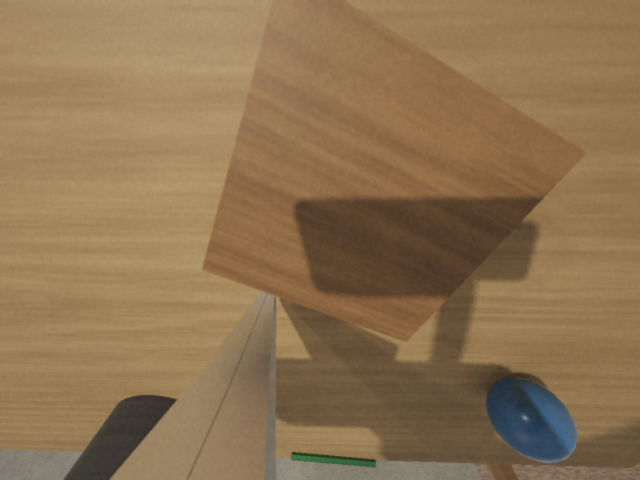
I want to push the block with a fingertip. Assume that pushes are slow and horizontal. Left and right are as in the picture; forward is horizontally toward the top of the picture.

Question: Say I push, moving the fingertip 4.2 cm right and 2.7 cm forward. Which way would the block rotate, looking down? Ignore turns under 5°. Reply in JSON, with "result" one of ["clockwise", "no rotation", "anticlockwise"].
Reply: {"result": "anticlockwise"}

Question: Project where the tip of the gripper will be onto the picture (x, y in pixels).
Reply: (373, 241)
